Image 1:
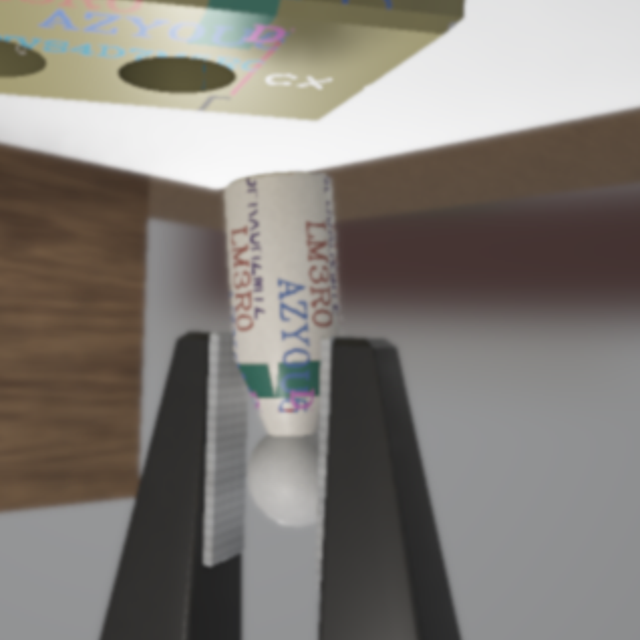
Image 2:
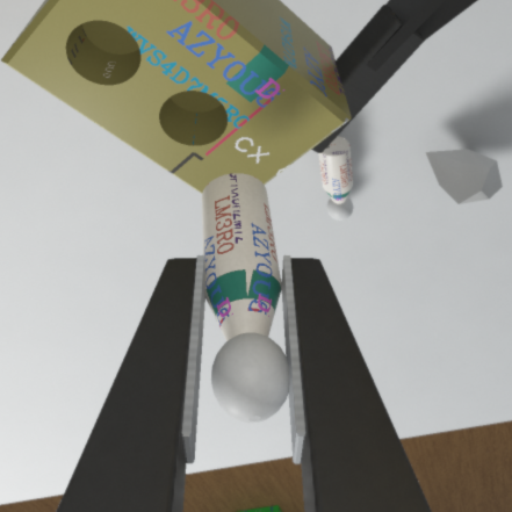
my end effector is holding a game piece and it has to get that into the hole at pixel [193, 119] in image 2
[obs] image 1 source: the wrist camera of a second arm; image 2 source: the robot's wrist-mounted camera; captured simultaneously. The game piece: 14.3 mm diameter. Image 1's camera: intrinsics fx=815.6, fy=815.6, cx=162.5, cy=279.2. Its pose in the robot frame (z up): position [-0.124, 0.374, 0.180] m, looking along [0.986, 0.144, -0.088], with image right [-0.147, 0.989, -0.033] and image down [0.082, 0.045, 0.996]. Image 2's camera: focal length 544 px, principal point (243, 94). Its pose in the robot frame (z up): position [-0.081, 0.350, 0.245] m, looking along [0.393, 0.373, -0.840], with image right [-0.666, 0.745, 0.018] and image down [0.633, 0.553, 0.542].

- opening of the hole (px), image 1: (176, 76)
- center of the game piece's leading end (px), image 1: (276, 180)
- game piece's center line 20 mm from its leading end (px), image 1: (286, 329)
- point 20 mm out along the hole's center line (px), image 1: (170, 228)
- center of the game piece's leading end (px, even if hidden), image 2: (234, 195)
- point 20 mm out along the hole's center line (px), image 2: (185, 180)
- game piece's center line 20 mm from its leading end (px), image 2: (241, 273)
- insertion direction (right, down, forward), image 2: [0.00, -0.56, 0.83]
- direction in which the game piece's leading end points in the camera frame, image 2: [-0.08, -0.59, 0.80]
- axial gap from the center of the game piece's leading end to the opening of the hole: 12.4 mm
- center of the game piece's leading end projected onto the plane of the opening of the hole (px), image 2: (235, 158)
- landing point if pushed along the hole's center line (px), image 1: (279, 90)
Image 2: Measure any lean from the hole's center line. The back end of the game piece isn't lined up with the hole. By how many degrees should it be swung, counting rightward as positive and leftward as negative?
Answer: -5°
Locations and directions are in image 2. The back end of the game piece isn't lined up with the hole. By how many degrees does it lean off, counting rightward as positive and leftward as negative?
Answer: +5°
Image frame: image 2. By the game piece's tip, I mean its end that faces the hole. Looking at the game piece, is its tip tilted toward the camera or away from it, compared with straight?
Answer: toward
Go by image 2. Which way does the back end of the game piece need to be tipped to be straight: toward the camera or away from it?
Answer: The back end needs to be tipped toward the camera.
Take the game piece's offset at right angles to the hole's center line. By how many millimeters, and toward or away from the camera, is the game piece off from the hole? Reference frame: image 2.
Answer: 10.6 mm away from the camera.
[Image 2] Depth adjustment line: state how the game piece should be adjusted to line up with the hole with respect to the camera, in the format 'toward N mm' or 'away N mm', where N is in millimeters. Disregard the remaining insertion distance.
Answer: toward 10.6 mm
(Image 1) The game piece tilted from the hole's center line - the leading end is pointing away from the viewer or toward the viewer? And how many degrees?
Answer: 0°
